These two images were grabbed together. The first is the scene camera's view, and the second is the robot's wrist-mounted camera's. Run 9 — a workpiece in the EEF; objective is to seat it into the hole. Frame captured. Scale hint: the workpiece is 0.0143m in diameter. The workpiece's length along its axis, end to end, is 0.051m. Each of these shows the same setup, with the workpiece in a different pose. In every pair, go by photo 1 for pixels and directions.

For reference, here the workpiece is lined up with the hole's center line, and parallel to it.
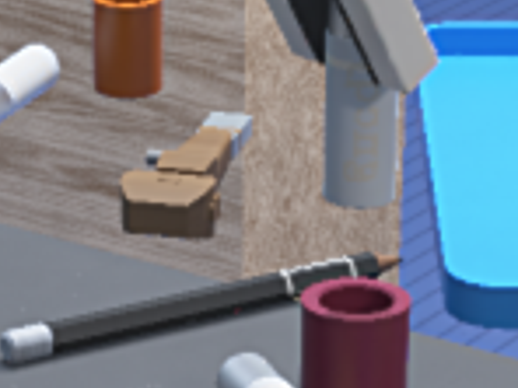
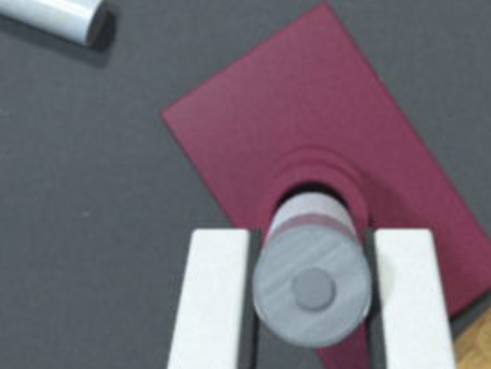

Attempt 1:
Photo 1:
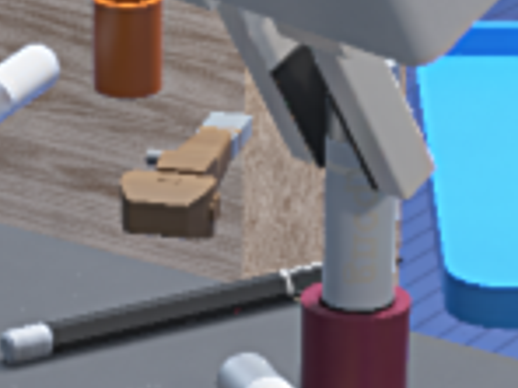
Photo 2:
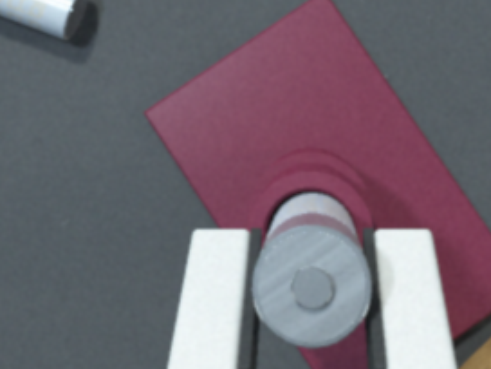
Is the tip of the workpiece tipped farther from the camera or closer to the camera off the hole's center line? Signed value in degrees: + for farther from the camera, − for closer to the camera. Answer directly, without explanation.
0
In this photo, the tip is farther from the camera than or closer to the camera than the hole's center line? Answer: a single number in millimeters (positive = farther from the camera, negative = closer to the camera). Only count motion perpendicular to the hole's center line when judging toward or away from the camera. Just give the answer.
-0.3

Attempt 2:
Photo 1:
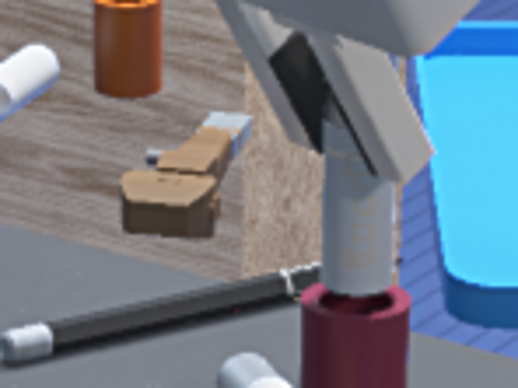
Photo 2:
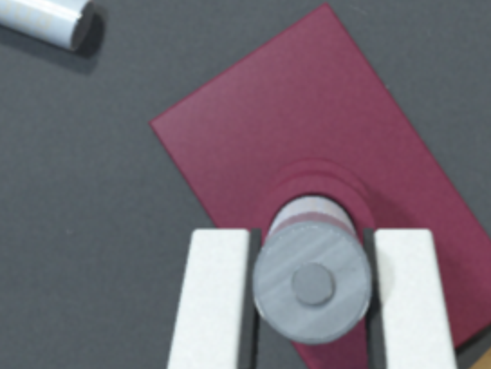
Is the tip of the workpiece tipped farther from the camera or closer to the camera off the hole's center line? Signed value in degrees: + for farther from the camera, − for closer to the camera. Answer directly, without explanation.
0
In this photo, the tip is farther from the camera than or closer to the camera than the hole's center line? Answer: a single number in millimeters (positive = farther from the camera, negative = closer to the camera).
0.4
